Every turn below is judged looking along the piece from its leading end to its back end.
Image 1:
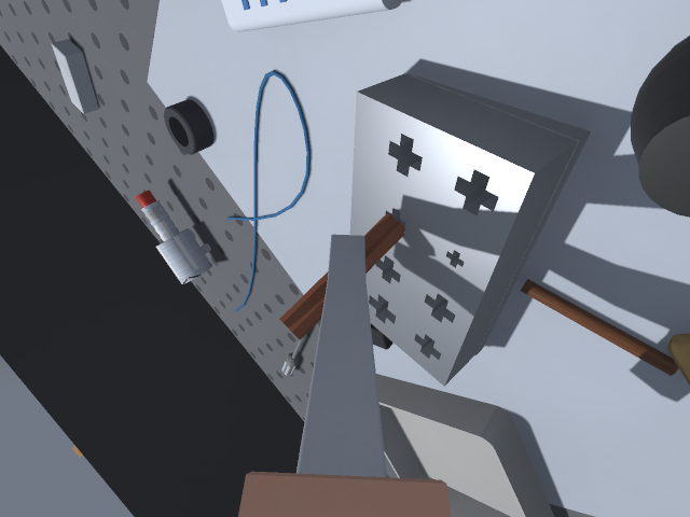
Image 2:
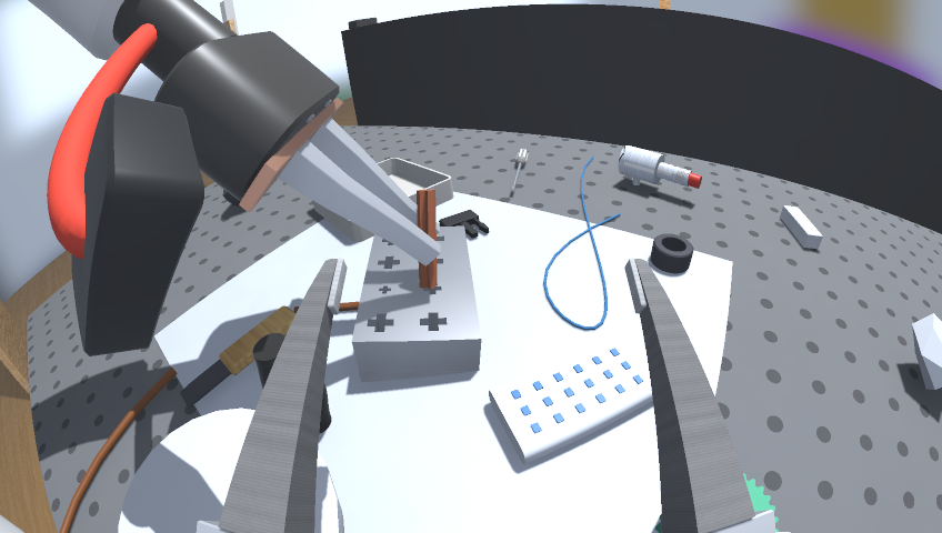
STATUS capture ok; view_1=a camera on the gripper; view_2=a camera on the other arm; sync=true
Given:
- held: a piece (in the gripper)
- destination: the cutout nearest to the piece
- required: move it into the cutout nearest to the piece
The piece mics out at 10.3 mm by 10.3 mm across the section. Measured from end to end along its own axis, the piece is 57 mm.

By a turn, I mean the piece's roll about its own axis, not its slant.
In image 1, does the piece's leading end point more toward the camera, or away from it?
away
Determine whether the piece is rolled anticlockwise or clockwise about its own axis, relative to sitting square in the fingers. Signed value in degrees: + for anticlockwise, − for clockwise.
-29
